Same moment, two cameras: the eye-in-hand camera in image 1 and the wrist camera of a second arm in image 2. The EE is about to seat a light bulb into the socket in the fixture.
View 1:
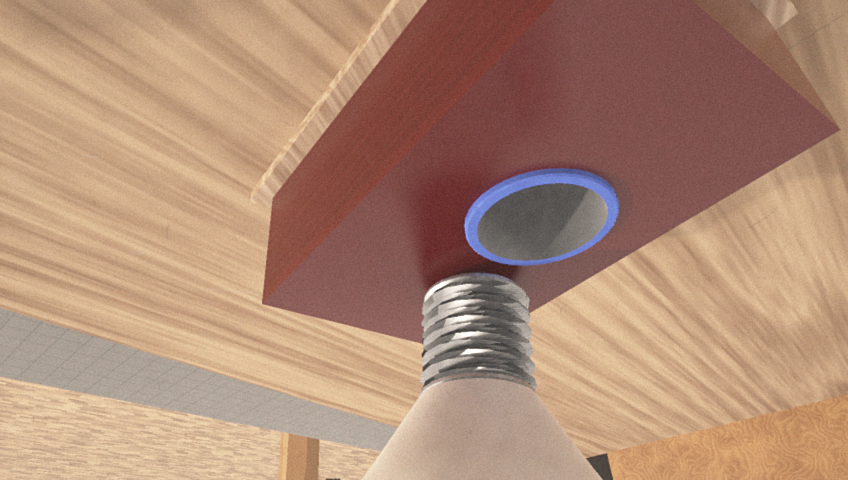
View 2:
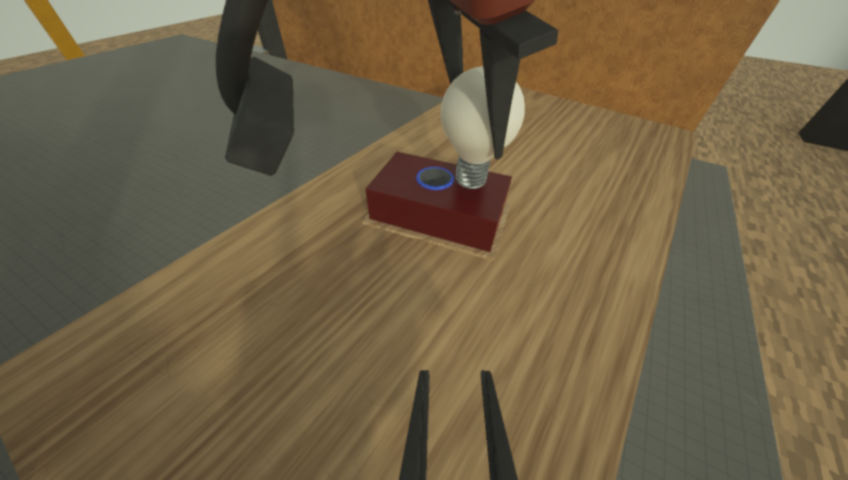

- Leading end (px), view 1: (475, 299)
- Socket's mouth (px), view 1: (541, 225)
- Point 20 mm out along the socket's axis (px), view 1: (560, 311)
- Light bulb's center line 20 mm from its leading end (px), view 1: (477, 376)
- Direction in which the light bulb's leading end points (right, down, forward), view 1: [0.03, -0.80, 0.60]
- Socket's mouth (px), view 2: (435, 176)
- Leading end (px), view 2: (470, 179)
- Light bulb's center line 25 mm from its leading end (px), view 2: (474, 154)
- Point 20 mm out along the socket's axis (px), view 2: (436, 156)
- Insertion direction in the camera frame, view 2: [-0.02, 0.70, 0.72]
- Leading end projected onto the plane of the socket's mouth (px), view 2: (470, 180)
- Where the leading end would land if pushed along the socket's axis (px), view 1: (474, 294)
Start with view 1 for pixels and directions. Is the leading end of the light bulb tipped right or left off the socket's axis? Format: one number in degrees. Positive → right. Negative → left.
5
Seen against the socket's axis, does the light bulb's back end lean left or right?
Left
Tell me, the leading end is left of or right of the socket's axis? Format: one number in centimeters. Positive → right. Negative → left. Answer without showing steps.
-1.7
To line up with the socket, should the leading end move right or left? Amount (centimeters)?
1.7 cm right
